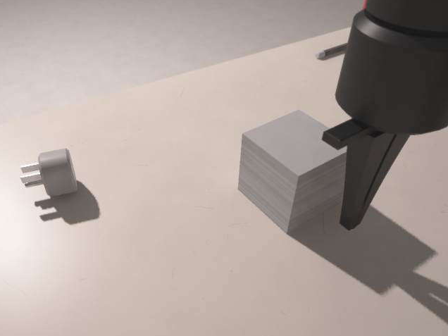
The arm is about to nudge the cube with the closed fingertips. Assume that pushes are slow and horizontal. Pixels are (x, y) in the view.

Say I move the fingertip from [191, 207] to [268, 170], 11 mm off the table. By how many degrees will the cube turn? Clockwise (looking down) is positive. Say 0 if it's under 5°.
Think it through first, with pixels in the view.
In the view, it goes mostly right.
The center of mass is at [292, 169]. Projected to the push's height, it's at [289, 186].
The push's line passes above the center of mass.
Pushing right, above the center of mass, turns it clockwise.
Answer: 40
